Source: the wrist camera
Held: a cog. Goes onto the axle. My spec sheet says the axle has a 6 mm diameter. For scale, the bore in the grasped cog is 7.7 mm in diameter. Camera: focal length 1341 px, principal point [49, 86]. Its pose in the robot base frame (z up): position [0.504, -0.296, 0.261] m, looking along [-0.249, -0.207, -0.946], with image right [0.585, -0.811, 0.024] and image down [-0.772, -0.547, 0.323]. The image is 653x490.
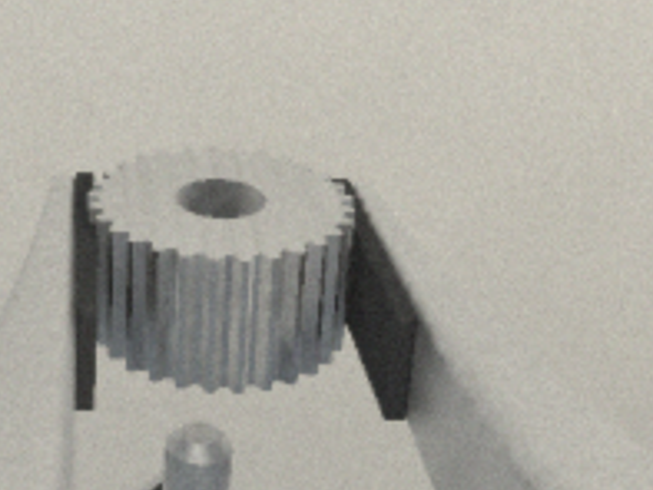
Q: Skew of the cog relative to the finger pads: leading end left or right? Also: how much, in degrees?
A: right, 2°

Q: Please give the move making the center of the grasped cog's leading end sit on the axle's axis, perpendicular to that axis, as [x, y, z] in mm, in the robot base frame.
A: [-0.6, 0.9, 1.9]

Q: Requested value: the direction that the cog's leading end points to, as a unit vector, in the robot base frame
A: [-0.81, -0.59, -0.04]

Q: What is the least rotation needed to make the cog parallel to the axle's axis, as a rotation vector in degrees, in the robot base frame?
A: [-1, 1, -1]

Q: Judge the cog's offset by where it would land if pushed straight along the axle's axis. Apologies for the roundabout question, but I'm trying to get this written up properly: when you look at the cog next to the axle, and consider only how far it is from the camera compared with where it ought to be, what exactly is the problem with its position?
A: It's too far from the camera

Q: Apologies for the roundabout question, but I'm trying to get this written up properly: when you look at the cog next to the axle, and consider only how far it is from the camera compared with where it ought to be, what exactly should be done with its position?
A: Move it closer to the camera

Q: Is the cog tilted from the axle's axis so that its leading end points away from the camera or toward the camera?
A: away

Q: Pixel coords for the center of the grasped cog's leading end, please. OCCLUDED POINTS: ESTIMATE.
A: [214, 321]

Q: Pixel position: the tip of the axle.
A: [199, 432]

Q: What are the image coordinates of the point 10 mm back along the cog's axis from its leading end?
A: [219, 219]

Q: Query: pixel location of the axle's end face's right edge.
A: [220, 434]

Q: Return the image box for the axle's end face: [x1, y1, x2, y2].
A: [179, 421, 220, 444]

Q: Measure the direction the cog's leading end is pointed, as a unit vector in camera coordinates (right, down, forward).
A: [0.01, 0.93, 0.36]

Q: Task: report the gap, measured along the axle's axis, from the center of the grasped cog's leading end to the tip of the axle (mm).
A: 10.1 mm

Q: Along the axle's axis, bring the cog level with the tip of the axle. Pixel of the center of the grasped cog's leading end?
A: [208, 420]
